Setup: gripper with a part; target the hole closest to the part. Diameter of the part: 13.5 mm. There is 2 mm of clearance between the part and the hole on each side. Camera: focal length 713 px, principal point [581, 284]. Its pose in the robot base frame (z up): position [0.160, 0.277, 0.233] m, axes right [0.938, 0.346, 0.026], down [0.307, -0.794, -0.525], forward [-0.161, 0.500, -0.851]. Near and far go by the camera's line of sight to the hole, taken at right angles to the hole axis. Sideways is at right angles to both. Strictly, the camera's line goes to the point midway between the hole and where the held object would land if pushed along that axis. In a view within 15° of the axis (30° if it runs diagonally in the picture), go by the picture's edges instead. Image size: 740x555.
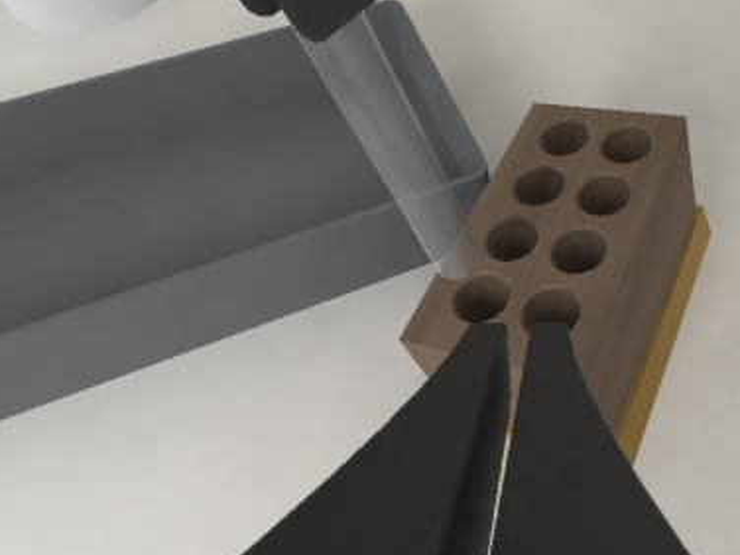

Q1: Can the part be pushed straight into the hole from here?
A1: Yes. It's lined up and straight, so slide it straight in.
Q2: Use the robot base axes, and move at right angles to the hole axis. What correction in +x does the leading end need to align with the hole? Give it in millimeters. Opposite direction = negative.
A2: 0.5
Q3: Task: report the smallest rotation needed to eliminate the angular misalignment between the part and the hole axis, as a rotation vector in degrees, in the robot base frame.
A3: [0, 0, 0]
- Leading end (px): [461, 262]
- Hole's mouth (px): [480, 297]
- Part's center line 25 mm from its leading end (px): [427, 201]
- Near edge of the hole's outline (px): [491, 317]
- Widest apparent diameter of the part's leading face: 44 px
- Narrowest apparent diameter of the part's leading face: 31 px
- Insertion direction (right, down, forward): [0.20, 0.58, 0.79]
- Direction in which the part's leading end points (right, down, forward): [0.20, 0.58, 0.79]
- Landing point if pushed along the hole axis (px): [479, 296]
